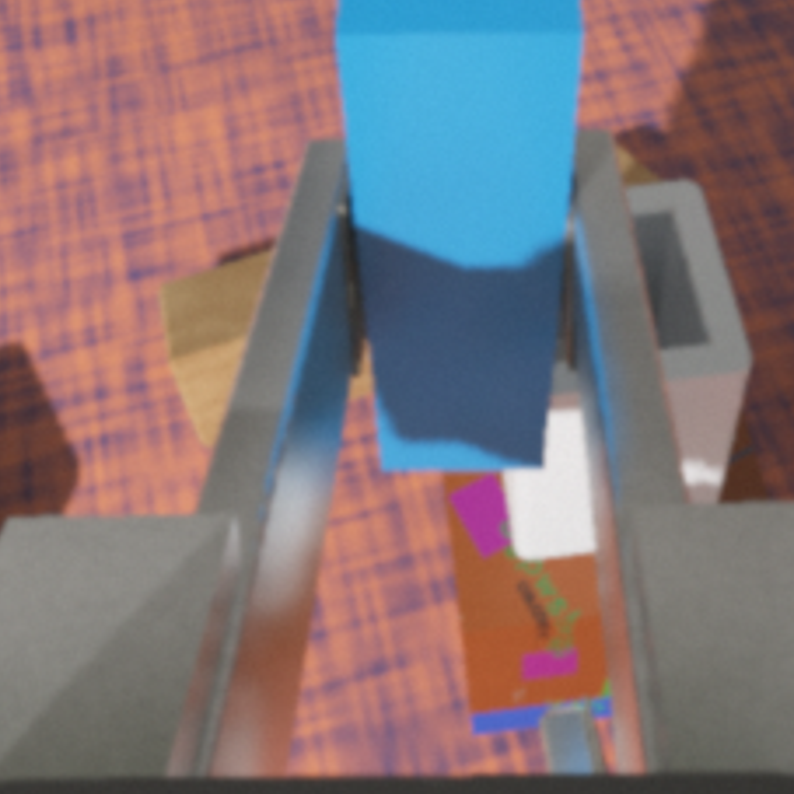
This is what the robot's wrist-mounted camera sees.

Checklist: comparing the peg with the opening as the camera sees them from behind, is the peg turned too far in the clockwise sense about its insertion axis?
Yes
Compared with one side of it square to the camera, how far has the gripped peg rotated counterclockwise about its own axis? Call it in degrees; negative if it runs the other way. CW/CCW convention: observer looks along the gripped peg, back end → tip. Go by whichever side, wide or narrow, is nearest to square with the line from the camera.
0
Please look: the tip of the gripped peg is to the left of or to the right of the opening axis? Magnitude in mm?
22.4 mm left
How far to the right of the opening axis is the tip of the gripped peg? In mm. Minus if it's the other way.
-22.4
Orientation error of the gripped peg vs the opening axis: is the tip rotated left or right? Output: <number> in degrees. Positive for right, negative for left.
-2
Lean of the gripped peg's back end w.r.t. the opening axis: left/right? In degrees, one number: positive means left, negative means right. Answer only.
-2
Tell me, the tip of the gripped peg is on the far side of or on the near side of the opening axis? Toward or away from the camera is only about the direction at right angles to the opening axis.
near side
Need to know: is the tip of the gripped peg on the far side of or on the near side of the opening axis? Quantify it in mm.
25.6 mm to the near side
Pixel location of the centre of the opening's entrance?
(610, 282)
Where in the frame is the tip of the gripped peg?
(462, 397)
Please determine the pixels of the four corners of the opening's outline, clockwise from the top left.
(519, 227), (672, 209), (709, 342), (544, 363)
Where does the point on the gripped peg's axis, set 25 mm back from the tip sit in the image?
(461, 300)
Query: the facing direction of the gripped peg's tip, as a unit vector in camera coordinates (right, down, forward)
[0.02, 0.67, 0.74]
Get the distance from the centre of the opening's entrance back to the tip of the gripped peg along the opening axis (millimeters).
8.4
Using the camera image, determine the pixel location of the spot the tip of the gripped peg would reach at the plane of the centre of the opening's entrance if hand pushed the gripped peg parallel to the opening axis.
(464, 424)
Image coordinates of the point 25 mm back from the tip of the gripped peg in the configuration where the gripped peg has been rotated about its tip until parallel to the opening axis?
(455, 303)
